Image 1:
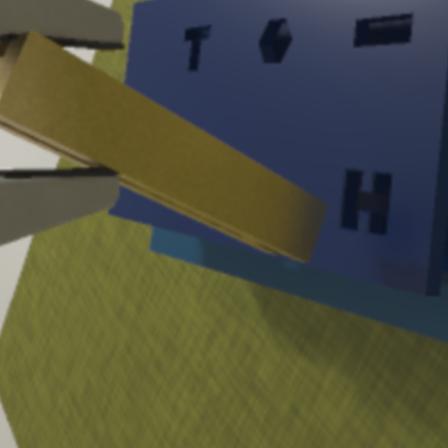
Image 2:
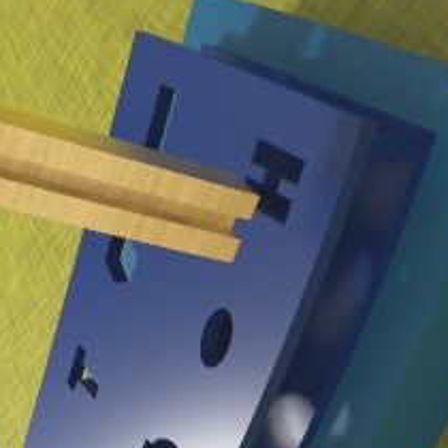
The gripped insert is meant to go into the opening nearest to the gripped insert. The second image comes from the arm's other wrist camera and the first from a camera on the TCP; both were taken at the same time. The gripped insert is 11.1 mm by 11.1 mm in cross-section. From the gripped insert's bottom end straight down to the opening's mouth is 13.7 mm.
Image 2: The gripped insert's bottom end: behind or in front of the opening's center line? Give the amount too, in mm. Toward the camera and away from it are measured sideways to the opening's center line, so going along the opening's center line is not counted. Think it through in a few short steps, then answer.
Image 2: tip at (230, 216), opening at (270, 181)
Image 1: tip at (295, 228), opening at (364, 201)
Let g be the gap along the axis, d the offset away from image 2's camera, and s the offset downward in image 2
s ≈ 5.9 mm
In image 2 it looks 5.9 mm out along the axis: 0.67 g + 0.74 d - 0.03 s = 5.9
In image 1 it looks 5.9 mm across the axis (down is positive): -0.95 d + 0.32 s = 5.9
Solving: g = 13.7 mm, d = -4.2 mm
So: 4.2 mm in front
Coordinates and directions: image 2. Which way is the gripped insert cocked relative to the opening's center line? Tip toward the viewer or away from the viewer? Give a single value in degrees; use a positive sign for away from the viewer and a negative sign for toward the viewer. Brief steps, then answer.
If it were straight, the gripped insert would be seen about 45° from end-on
It's seen about 59° from end-on
Its rear end leans 59 - 45 = 14° away from the viewer, so its tip points toward the viewer
So: -14
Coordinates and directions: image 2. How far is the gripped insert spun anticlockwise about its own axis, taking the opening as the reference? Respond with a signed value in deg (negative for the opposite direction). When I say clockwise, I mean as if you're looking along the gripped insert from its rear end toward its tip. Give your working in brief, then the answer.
Across its tip, its midline runs from (217, 247) to (244, 183)
Matched to the opening, that would run from (217, 247) to (244, 183)
So it's rolled about 0°
So: 0
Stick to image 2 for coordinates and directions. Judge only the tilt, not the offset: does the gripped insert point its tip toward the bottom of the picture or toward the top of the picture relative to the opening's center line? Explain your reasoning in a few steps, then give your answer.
Tip at (230, 216)
30 mm back along its center line: (51, 168)
If it were straight, that would be at (67, 212)
The difference has a component of 43.9 px toward the top of the picture
At about 7.35 px/mm, that's 43.9 / 7.35 = 6.0 mm
Its rear end leans asin(6.0 / 30) = 12° that way, so its tip points toward the bottom of the picture
So: down
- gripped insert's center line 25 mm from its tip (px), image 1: (204, 181)
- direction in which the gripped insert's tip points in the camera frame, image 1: [0.64, 0.40, 0.66]
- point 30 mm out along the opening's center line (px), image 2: (133, 173)
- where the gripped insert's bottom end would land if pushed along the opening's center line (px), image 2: (287, 216)
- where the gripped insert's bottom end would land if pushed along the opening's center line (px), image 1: (346, 230)
